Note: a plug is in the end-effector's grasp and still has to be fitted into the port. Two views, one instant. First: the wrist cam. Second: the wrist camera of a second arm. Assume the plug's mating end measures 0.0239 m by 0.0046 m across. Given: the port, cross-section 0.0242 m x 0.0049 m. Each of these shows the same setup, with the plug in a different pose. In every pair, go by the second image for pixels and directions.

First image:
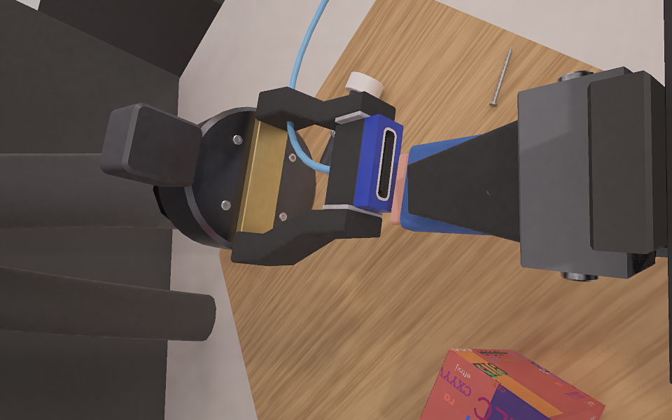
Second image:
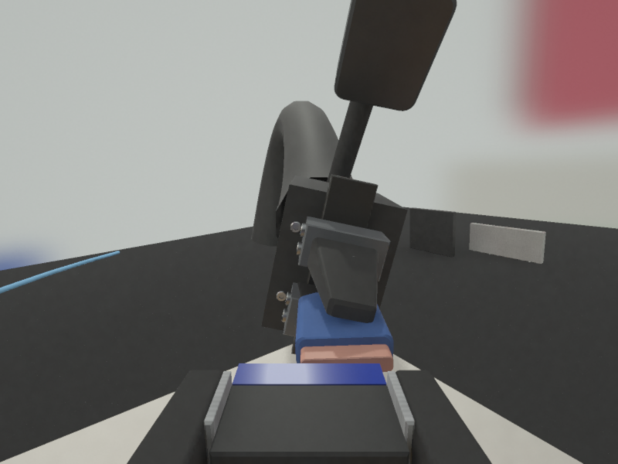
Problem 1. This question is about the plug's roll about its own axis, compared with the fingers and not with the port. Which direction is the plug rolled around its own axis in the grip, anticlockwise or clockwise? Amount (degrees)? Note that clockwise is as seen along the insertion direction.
Clockwise, 14°
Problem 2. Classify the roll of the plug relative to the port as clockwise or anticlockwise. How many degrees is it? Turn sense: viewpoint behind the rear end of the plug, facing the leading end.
Clockwise, 2°
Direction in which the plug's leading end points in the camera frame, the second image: [0.00, 0.23, -0.97]

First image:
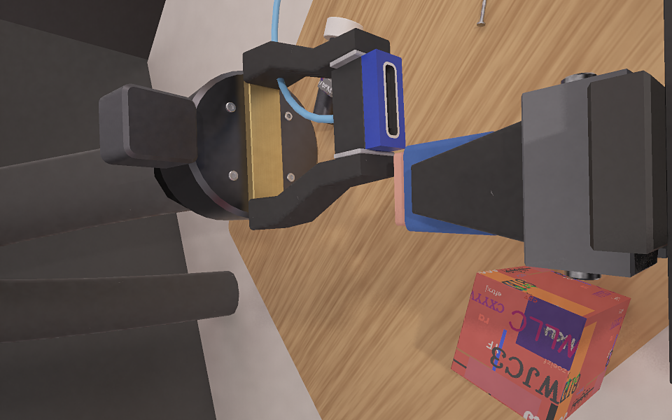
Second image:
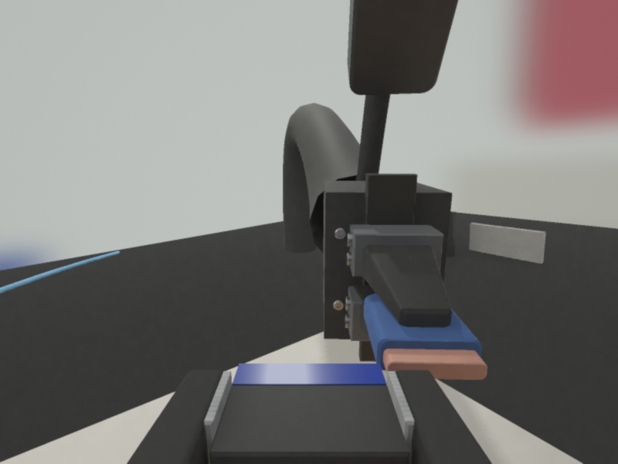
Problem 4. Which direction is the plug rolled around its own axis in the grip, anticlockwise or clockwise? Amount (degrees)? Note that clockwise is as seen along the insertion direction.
0°
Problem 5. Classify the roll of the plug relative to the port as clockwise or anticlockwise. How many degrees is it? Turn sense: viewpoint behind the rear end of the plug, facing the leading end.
0°
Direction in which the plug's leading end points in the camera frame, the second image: [-0.03, 0.23, -0.97]

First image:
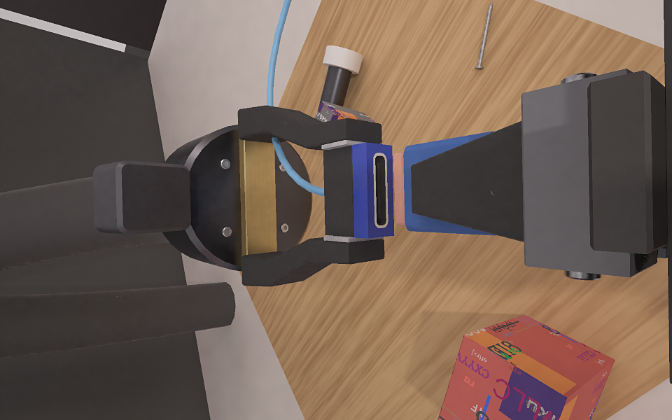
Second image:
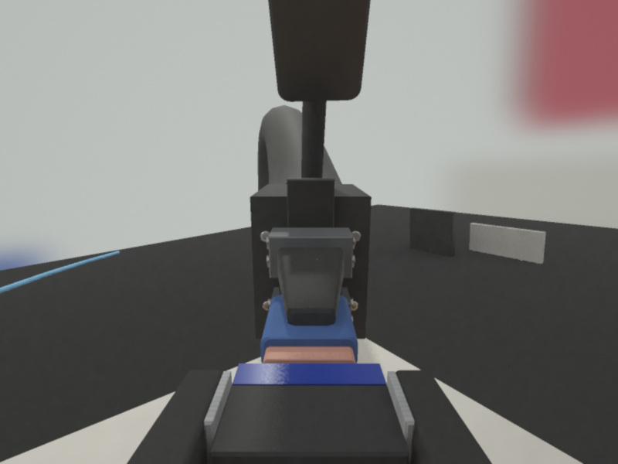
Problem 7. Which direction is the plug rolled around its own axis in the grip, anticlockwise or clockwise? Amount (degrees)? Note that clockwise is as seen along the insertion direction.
0°
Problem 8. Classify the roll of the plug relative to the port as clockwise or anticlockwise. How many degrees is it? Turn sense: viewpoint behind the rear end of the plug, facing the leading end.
0°
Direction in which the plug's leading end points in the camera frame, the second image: [0.00, 0.24, -0.97]

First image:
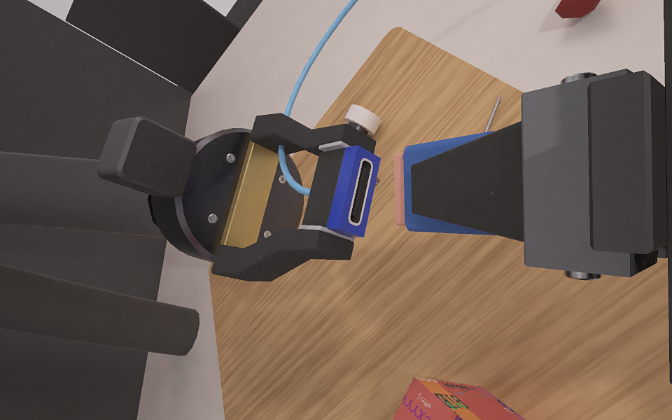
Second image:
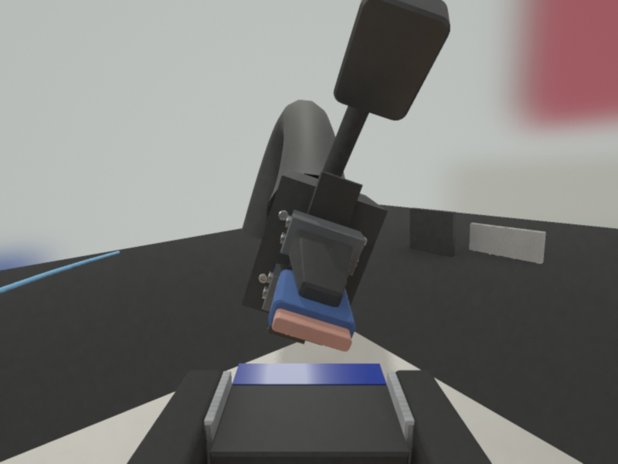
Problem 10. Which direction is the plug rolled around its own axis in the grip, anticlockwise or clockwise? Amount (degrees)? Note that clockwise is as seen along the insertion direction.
0°
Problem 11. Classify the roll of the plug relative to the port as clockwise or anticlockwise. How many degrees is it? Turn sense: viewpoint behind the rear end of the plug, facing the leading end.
Anticlockwise, 19°
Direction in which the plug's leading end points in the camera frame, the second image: [0.00, 0.24, -0.97]

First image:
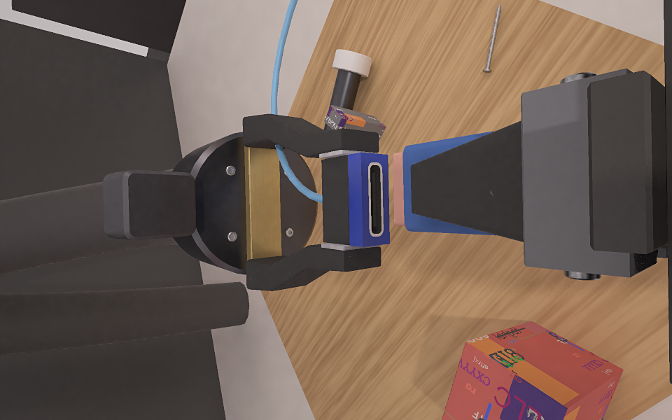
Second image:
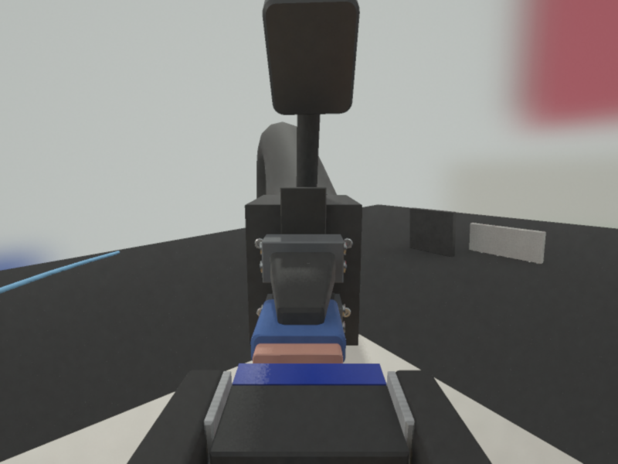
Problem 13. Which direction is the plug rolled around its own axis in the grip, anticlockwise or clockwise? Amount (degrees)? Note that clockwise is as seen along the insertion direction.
0°
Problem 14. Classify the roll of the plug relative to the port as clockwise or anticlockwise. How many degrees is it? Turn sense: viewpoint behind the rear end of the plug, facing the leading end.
0°
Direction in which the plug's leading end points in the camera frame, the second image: [0.00, 0.16, -0.99]
